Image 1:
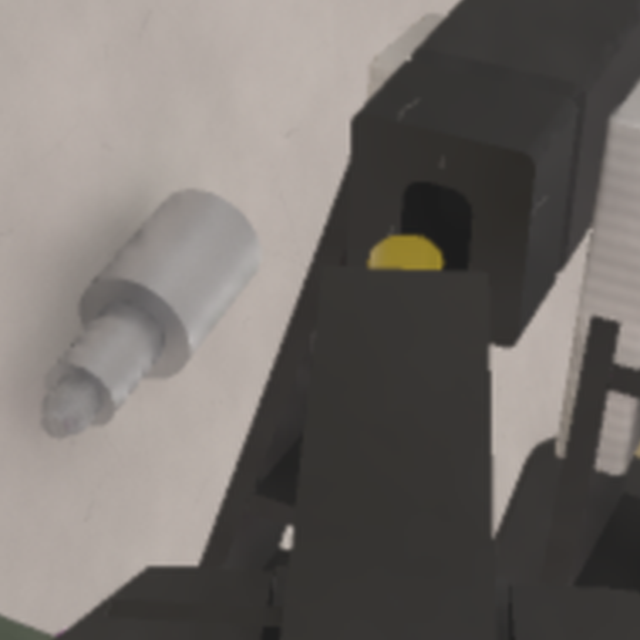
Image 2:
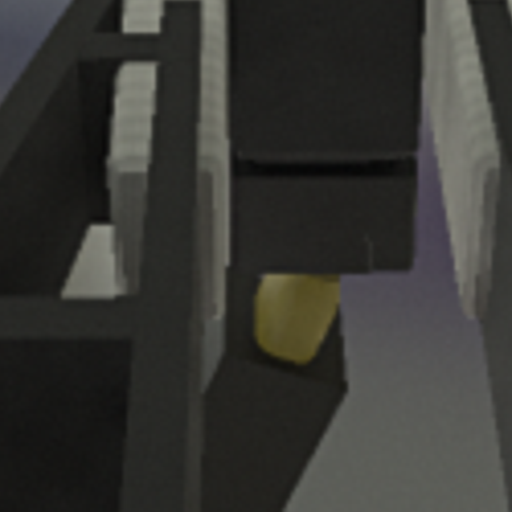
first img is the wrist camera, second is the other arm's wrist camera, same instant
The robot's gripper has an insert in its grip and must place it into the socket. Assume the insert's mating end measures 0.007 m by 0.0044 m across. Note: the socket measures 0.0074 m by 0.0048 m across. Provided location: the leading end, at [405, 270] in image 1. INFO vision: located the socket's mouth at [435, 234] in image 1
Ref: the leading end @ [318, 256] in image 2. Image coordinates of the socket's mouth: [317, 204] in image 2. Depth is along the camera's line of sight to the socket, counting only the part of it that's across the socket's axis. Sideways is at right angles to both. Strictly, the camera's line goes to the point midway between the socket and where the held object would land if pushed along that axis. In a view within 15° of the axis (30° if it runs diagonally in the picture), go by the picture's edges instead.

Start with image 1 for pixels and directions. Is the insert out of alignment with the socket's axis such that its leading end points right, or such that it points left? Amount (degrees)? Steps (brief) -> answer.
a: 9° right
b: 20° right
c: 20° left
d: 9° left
Leading end at [405, 270]
20 mm back along its center line: [395, 493]
If it were straight, that would be at [256, 464]
The difference has a component of 126.2 px right
At about 18.87 px/mm, that's 126.2 / 18.87 = 6.7 mm
Its rear end leans asin(6.7 / 20) = 20° that way, so its leading end points left
So: c
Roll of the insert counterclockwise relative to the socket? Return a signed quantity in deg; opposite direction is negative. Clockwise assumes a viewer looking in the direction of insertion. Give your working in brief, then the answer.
Across its leading end, its midline runs from [379, 269] to [431, 271]
Matched to the socket, that would run from [379, 269] to [431, 271]
So it's rolled about 0°
So: 0
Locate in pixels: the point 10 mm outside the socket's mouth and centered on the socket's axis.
[370, 318]
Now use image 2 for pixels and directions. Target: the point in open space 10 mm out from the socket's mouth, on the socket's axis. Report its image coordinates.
[316, 317]
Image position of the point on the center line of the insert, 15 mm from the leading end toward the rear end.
[242, 408]
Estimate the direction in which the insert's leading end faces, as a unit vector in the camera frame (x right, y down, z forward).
[0.36, -0.85, -0.38]
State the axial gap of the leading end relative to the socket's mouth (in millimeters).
4.6
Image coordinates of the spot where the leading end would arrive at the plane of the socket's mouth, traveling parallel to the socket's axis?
[319, 204]
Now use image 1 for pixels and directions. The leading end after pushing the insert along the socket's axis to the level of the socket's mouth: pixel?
[433, 233]
